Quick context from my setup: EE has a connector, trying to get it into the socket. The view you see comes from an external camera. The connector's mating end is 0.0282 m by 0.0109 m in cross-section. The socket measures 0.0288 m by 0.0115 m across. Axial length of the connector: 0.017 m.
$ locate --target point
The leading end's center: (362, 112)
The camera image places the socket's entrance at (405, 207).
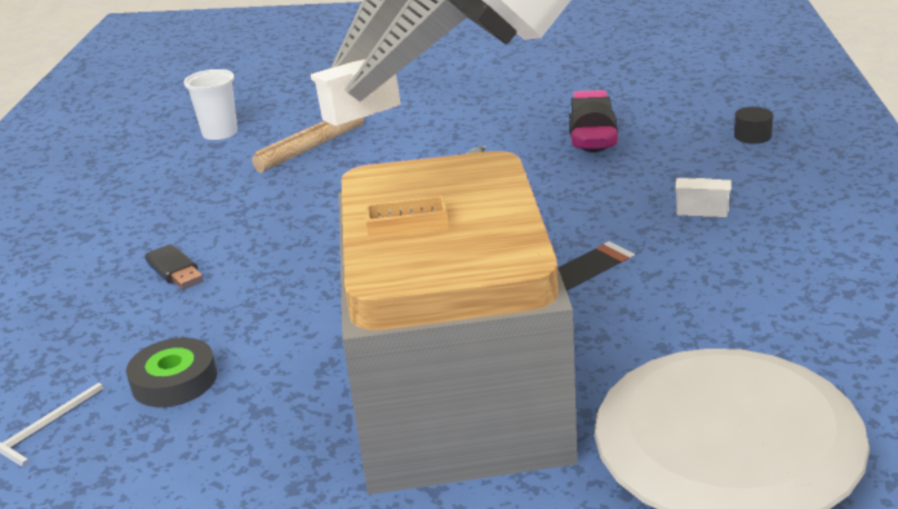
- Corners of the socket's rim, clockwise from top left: (368, 205), (440, 196), (443, 210), (369, 219)
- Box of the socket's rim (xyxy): [368, 196, 443, 219]
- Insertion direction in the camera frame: [0.05, 0.86, 0.51]
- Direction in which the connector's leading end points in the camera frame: [0.09, 0.88, 0.46]
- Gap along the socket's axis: 41.9 mm
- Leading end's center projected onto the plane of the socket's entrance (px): (375, 211)
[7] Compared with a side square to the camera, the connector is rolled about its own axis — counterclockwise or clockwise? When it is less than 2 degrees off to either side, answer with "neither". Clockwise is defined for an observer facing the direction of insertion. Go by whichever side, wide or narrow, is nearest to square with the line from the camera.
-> Counterclockwise
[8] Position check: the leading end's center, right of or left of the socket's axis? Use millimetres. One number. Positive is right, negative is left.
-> -11.8
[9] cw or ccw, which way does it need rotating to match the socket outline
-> cw
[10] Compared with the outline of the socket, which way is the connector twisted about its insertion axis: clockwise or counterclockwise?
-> It's twisted counterclockwise.
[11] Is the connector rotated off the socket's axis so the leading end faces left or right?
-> Right
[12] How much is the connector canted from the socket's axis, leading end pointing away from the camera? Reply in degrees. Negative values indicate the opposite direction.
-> -4
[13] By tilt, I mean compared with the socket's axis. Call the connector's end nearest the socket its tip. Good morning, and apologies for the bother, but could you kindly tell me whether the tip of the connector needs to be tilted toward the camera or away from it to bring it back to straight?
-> Away
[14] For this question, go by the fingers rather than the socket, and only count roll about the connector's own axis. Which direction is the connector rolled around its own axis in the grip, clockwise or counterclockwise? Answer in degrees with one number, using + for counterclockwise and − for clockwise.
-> 9
